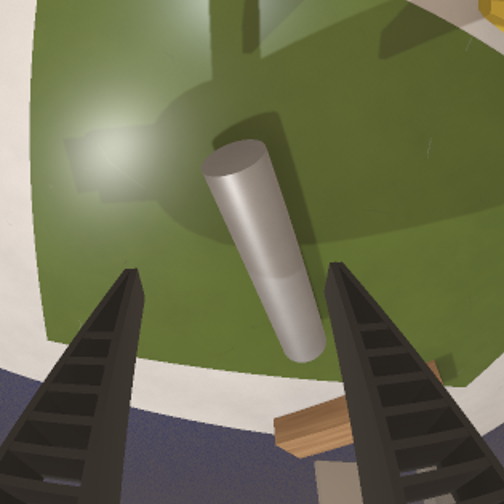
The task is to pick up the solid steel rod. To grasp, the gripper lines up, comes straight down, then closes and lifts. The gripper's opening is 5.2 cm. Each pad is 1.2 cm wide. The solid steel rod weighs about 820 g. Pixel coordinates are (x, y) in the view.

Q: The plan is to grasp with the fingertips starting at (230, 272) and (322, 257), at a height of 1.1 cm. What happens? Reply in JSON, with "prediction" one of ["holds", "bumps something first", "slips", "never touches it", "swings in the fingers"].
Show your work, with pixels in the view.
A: Way in: clear.
The fingers overlap it by 1.9 cm from their tips.
Width at the pads: 3.1 cm
Once gripped, the pads press on it about 10° from head-on.
Weight: about 820 g
Center of mass: (277, 270), 0.1 cm horizontally from the middle of where it's gripped
The pads can hold that.
Answer: {"prediction": "holds"}
